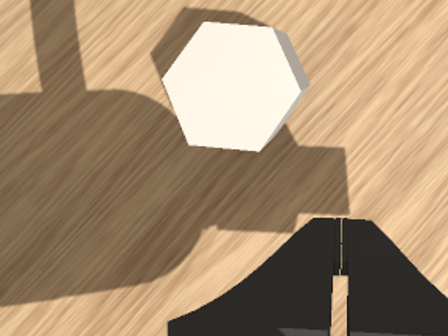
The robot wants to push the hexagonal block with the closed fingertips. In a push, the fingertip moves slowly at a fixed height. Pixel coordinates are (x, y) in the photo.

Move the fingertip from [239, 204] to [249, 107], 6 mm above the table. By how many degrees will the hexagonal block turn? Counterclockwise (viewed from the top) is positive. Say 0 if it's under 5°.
0
